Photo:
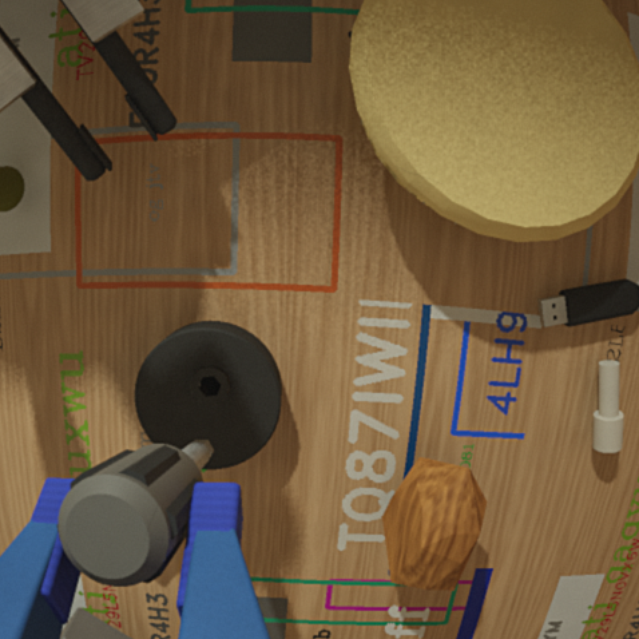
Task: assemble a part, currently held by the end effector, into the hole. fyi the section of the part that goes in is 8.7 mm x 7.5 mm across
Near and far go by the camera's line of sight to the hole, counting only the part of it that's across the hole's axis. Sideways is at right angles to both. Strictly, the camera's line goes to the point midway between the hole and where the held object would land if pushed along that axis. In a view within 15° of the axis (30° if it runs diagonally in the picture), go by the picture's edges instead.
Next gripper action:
Tilt the part's back end 7° right and 11° away from the camera, pivoting on its tip. Twist it 8° counterclockwise, as seen from its back end. Move the part 7.4 mm left and 14.5 mm towards the camera. Then push it straight in.
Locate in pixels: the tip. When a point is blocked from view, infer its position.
[202, 449]
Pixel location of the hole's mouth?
[209, 386]
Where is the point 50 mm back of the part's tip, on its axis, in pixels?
[168, 480]
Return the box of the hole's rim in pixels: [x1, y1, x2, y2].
[198, 376, 220, 396]
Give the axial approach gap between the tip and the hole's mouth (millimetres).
26.2 mm
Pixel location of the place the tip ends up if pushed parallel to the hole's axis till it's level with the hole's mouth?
[212, 425]
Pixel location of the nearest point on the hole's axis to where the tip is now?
[199, 406]
